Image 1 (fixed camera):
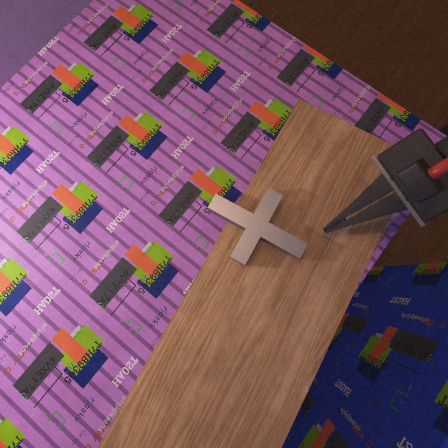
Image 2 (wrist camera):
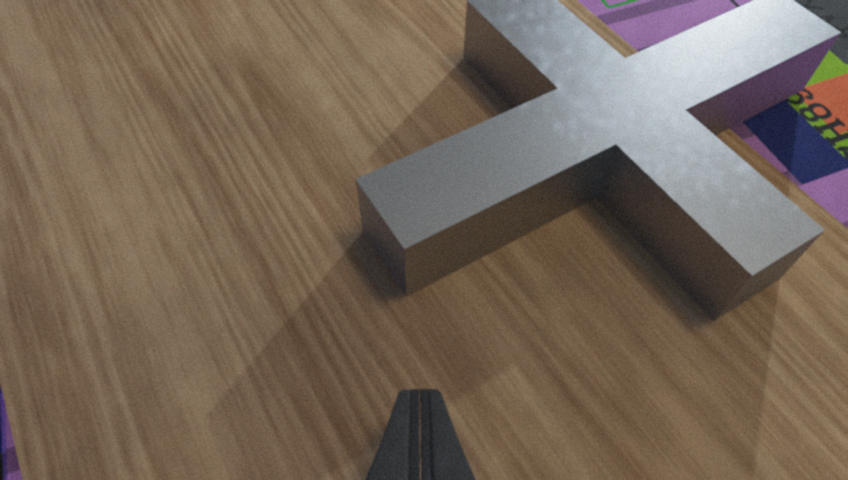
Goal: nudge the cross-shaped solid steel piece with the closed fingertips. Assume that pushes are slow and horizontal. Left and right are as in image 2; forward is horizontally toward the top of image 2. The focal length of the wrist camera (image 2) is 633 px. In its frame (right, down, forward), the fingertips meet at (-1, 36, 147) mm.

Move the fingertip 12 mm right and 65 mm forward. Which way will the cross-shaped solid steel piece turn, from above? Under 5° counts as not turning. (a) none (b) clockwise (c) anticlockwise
b

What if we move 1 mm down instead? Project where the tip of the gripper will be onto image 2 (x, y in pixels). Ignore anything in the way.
(419, 397)

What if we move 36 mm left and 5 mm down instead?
(266, 402)

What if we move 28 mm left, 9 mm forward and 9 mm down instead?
(310, 371)
